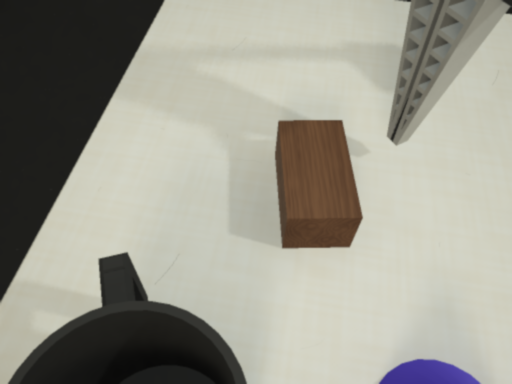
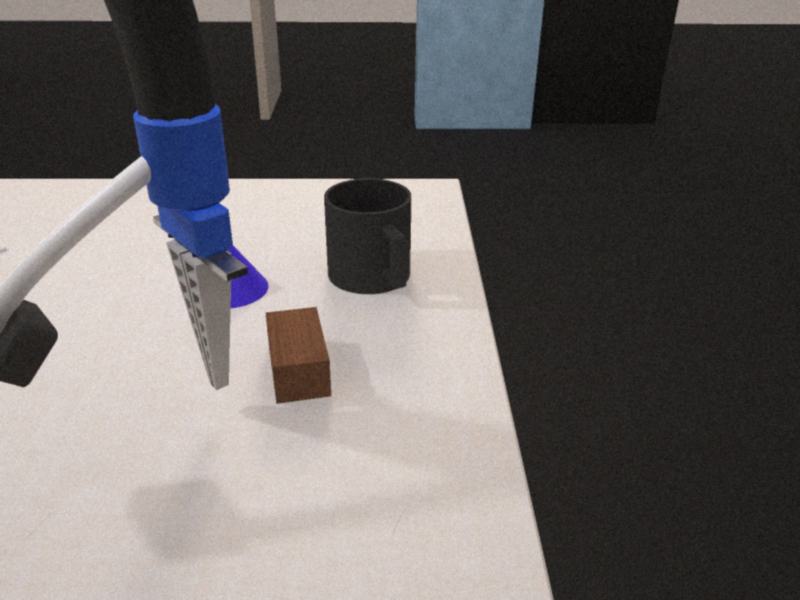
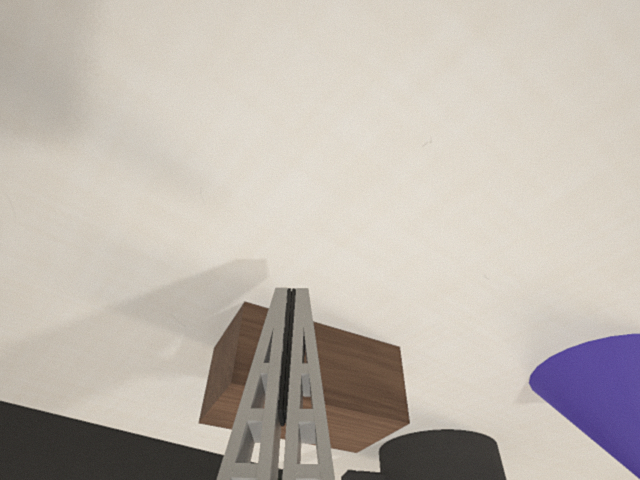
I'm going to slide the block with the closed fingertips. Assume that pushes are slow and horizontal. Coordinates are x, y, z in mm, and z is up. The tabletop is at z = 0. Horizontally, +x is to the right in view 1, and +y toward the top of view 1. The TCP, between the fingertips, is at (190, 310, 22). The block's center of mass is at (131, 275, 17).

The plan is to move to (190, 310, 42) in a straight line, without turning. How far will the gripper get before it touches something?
All the way
